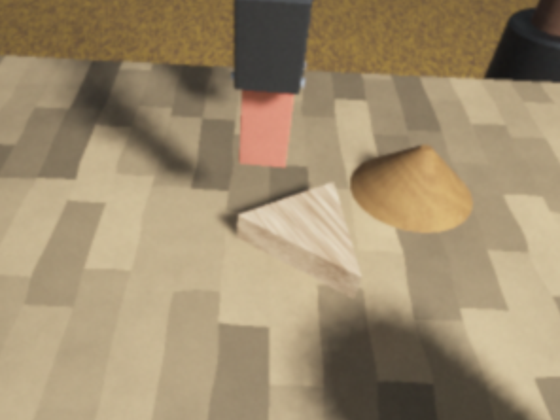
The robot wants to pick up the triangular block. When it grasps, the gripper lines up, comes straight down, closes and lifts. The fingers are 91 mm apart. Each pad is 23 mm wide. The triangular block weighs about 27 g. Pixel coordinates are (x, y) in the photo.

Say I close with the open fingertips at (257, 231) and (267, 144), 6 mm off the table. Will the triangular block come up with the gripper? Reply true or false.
false
